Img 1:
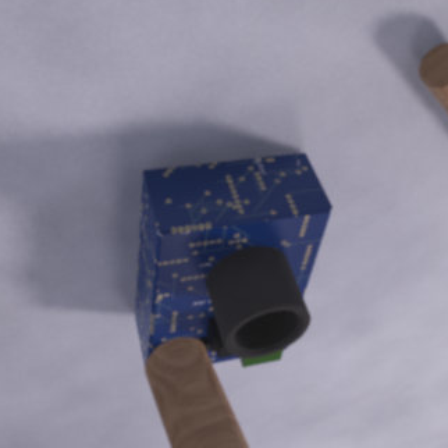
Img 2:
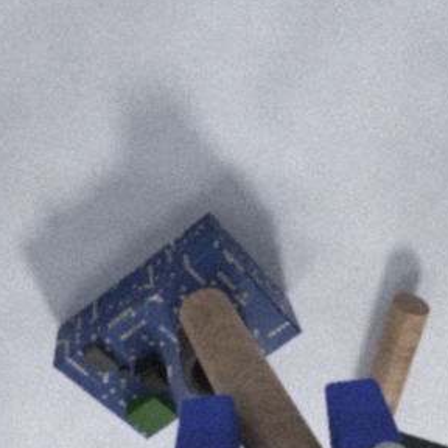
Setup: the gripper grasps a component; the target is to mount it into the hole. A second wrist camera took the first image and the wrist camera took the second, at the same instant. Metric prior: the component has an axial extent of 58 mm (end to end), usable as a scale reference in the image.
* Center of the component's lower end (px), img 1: [173, 357]
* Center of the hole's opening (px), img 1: [268, 333]
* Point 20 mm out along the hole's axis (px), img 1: [299, 423]
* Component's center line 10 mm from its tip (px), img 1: [191, 401]
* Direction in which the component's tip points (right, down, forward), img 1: [-0.39, -0.50, 0.77]
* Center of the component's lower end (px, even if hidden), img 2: [203, 309]
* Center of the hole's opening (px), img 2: [220, 372]
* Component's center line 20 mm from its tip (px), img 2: [233, 361]
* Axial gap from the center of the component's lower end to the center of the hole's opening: 8 mm
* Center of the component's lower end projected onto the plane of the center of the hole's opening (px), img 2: [200, 290]
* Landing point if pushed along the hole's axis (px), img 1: [165, 320]

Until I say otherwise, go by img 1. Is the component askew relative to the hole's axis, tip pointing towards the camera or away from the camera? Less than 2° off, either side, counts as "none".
Away

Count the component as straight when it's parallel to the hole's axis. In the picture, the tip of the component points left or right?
left

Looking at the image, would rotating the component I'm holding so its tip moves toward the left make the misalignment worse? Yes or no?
Yes

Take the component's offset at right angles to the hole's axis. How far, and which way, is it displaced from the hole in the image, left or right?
19 mm left

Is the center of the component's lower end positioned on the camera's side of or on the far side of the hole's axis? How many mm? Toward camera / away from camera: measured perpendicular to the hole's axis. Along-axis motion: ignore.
17 mm to the camera's side

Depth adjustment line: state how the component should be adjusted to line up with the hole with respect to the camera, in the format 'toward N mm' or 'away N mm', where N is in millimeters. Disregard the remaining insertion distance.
away 17 mm
